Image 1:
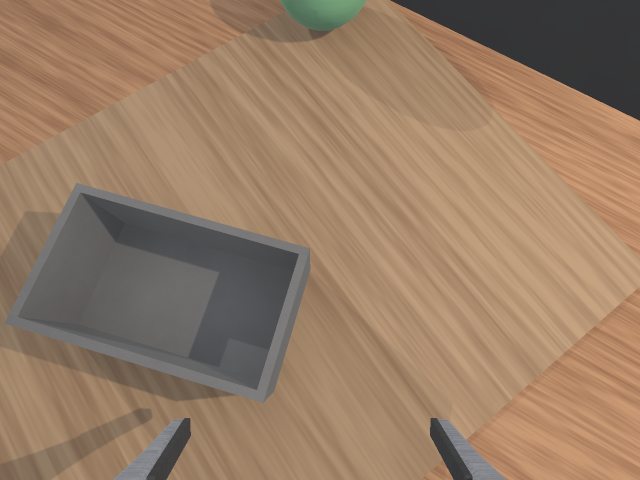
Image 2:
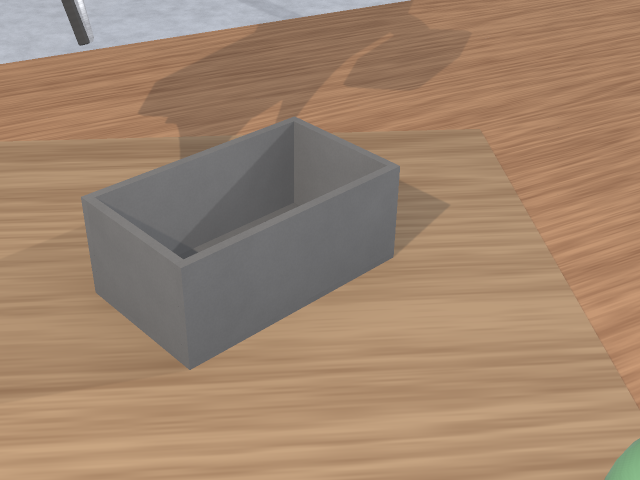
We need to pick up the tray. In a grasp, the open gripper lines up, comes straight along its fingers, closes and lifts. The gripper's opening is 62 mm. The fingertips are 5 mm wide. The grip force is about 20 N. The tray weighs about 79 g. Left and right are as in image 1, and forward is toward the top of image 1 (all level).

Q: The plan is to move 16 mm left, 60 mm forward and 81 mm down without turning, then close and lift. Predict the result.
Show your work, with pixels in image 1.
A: Open fingertips: (219, 266) and (341, 267)
Their height above the table: 27 mm
Way in: clear.
The fingers overlap it by 23 mm from their tips.
Width at the pads: 6 mm
Once gripped, the pads press on it head-on.
Weight: about 79 g
Center of mass: (183, 294)
The pads can hold that.
Answer: It's held firmly, and lifts cleanly.

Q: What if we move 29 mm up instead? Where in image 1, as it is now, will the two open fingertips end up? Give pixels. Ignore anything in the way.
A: (143, 457) and (475, 456)

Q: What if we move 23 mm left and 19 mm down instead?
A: (134, 415) and (338, 415)

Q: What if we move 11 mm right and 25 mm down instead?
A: (249, 412) and (441, 412)

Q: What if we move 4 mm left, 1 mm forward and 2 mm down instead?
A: (176, 422) and (410, 422)

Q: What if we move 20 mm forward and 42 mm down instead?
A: (230, 348) and (392, 348)

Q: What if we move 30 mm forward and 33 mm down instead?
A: (226, 317) and (396, 318)
